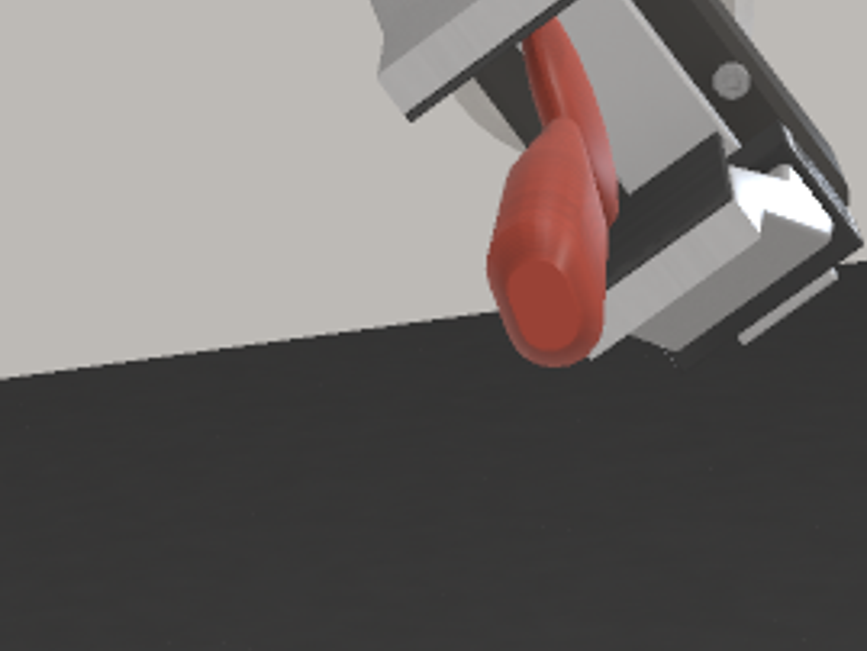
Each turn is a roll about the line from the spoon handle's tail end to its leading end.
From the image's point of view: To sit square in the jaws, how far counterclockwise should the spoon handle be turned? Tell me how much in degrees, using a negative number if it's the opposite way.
16
